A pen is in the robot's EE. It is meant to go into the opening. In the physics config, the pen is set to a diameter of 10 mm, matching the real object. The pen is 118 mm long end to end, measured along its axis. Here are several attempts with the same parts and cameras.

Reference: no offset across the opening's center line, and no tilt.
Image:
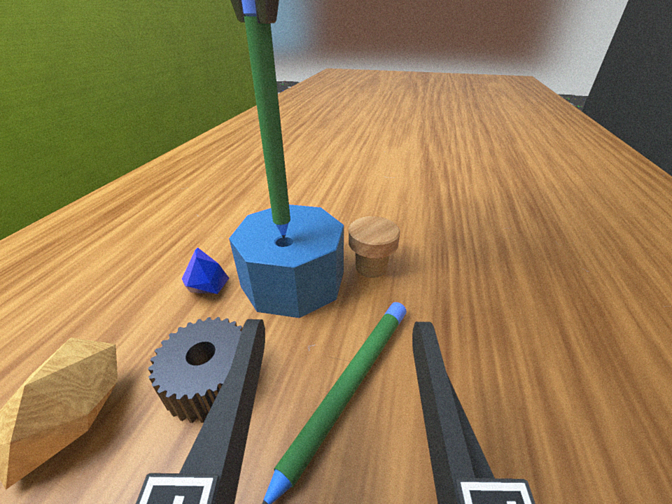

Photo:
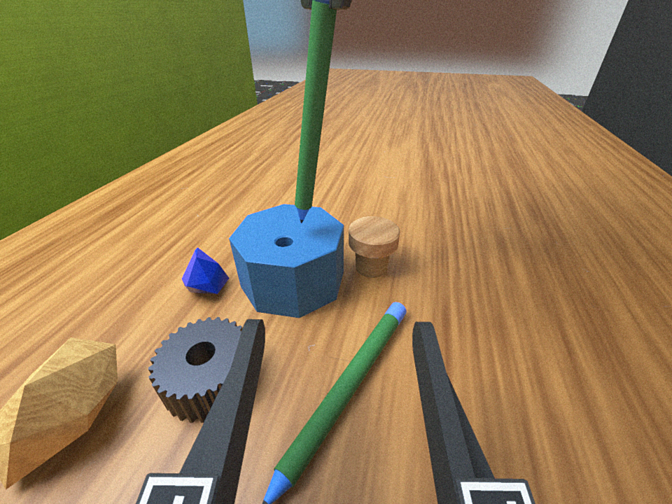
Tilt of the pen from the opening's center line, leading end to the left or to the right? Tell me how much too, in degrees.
left, 8.5 degrees
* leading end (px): (301, 222)
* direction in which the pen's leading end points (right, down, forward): [-0.16, 0.77, 0.62]

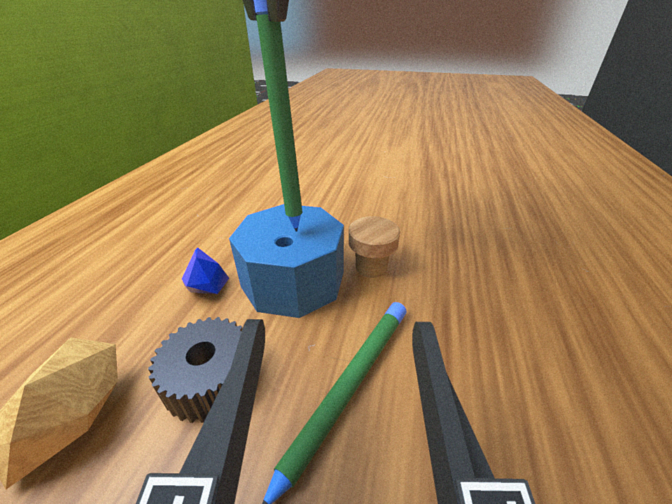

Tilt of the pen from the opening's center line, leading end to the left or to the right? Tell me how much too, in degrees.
right, 1.9 degrees
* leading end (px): (296, 231)
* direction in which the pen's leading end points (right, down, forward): [0.04, 0.84, 0.54]

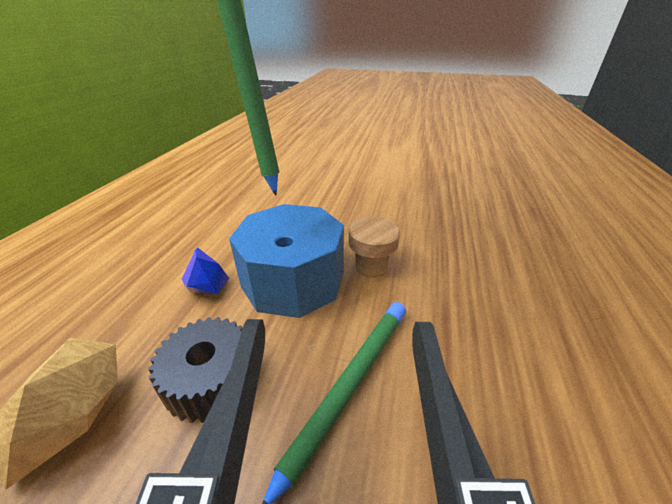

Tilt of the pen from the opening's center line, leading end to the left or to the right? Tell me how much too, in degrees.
right, 6.0 degrees
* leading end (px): (275, 195)
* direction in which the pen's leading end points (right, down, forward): [0.14, 0.88, 0.46]

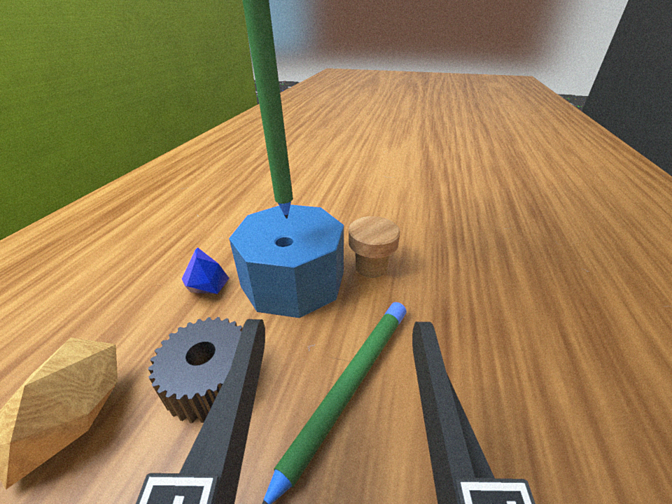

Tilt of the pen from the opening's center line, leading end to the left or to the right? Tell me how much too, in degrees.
right, 1.6 degrees
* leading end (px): (286, 218)
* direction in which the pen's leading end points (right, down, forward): [0.02, 0.79, 0.61]

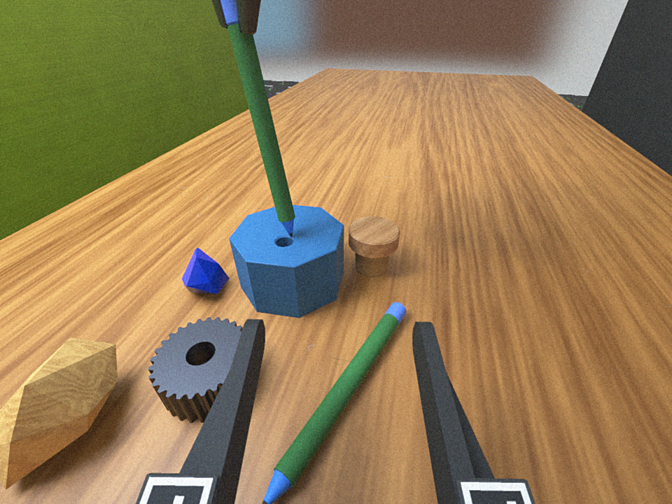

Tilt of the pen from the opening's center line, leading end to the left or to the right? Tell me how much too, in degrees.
right, 7.0 degrees
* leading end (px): (291, 236)
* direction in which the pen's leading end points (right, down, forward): [0.14, 0.85, 0.50]

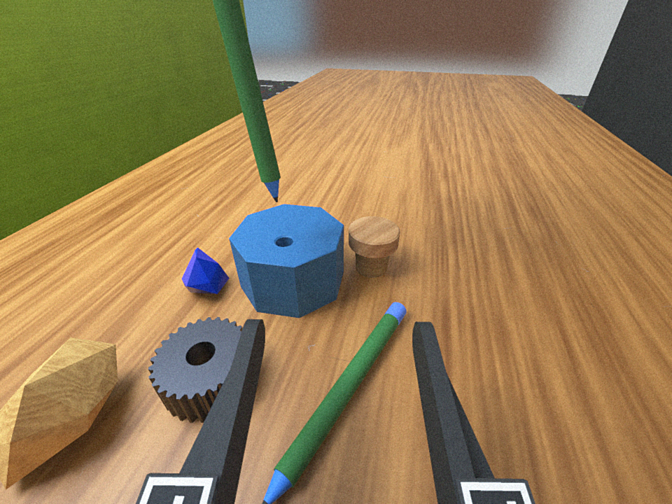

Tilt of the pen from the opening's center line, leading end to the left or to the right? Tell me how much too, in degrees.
right, 6.5 degrees
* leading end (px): (276, 201)
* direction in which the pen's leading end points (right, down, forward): [0.14, 0.86, 0.50]

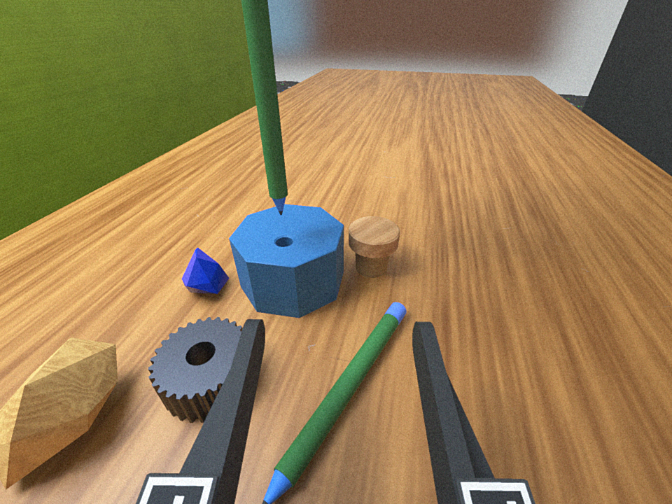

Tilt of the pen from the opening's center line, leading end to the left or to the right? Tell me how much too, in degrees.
right, 0.1 degrees
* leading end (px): (281, 214)
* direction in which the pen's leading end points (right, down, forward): [0.00, 0.81, 0.59]
